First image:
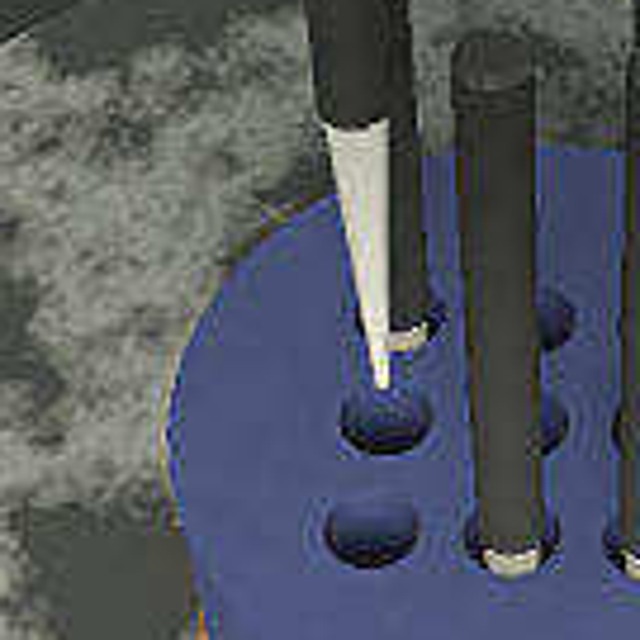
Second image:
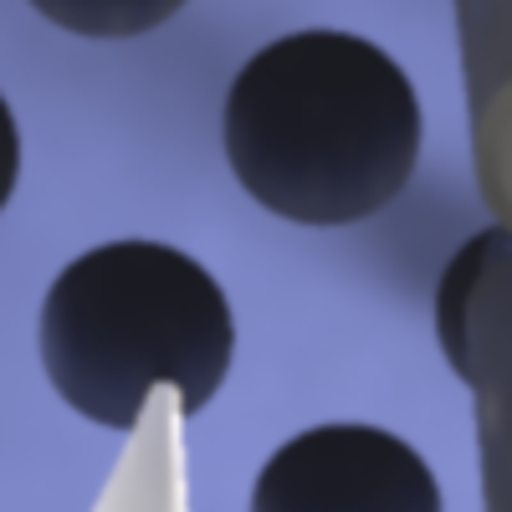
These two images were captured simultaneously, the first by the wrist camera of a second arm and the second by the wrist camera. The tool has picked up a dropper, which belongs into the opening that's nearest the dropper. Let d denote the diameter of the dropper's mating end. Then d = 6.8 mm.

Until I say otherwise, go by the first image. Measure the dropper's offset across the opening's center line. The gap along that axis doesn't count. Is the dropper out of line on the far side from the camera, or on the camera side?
On the camera side, 2.4 mm.
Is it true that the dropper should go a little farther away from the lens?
Yes
